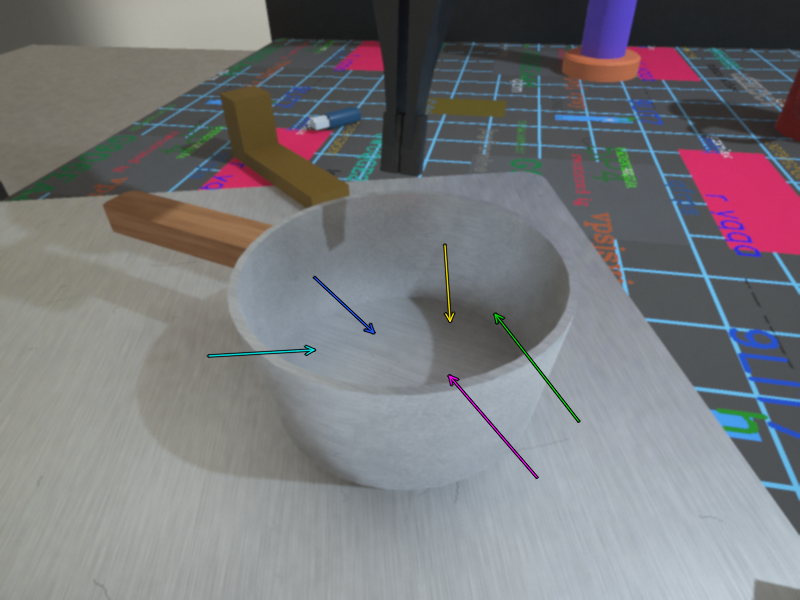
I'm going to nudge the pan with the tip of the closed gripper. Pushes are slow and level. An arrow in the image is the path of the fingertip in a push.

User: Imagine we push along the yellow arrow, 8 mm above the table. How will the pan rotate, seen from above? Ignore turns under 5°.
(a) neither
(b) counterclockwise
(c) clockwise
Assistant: c

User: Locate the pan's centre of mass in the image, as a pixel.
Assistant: (392, 334)
